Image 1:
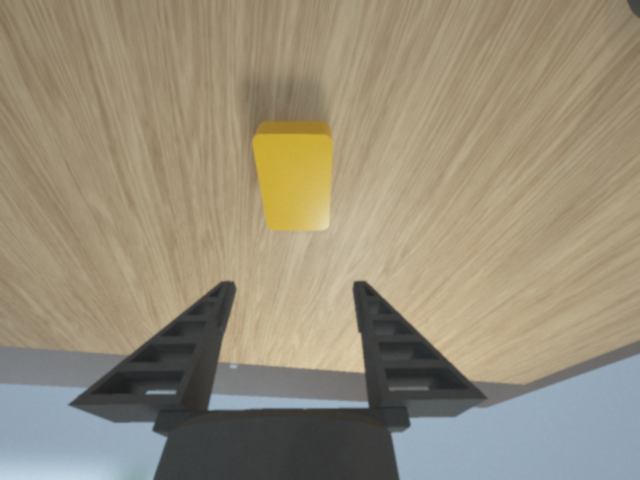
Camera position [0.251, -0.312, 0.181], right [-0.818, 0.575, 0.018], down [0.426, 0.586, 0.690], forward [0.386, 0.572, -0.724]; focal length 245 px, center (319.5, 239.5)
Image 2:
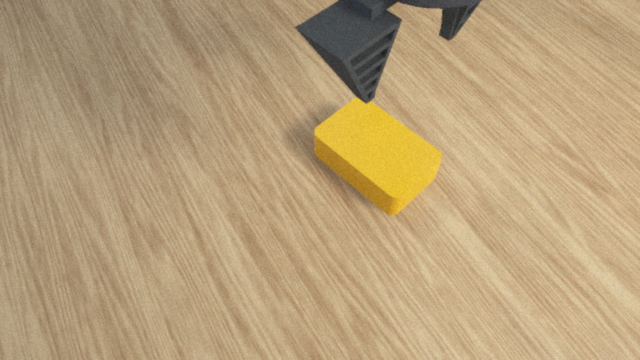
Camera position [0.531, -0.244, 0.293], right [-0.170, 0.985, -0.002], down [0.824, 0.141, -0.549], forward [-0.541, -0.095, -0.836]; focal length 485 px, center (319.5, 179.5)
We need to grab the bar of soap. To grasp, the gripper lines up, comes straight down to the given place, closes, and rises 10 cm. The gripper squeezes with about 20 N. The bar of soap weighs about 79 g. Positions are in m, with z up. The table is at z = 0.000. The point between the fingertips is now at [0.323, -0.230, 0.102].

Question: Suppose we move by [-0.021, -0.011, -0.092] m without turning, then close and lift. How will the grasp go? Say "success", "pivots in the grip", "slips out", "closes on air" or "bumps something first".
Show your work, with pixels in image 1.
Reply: Open fingertips: [272, 166] and [355, 167]
Their height above the table: 0.010 m
Way in: a finger hits the bar of soap at [269, 171].
Answer: bumps something first

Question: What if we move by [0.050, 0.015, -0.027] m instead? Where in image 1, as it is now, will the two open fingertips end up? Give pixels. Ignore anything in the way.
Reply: [214, 288] and [300, 287]

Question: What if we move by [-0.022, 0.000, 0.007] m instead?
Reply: [264, 281] and [394, 280]
